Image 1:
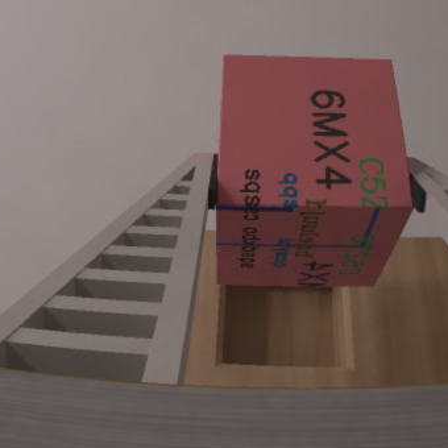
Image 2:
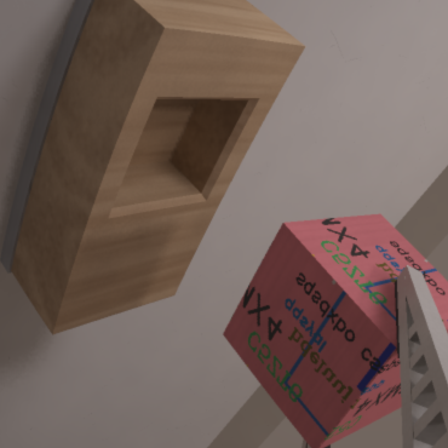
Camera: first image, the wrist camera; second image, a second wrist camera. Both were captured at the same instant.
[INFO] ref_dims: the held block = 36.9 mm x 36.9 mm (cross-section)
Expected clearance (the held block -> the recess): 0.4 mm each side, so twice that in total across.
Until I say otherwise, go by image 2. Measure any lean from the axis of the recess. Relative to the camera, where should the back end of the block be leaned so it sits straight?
Away from the camera
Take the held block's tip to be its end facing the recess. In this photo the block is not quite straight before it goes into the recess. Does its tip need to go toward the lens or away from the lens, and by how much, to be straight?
Toward the lens, 7°
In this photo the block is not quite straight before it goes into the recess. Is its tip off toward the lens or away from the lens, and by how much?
Away from the lens, 7°
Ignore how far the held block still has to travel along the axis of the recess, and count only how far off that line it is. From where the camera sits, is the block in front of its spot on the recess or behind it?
in front
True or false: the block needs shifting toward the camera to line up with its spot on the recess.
False
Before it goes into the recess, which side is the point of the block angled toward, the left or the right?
It's angled toward the right.
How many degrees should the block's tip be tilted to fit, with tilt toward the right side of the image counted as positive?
-3°
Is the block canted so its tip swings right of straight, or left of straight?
Right
